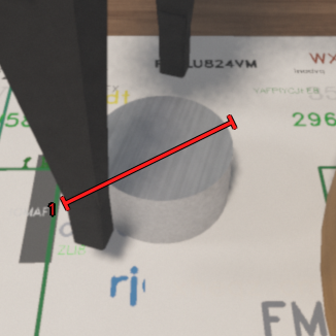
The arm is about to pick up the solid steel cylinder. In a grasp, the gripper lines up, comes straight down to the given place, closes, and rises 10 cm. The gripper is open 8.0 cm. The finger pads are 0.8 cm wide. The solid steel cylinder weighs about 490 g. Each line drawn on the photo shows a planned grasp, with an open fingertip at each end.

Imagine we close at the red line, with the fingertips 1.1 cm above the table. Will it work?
Yes
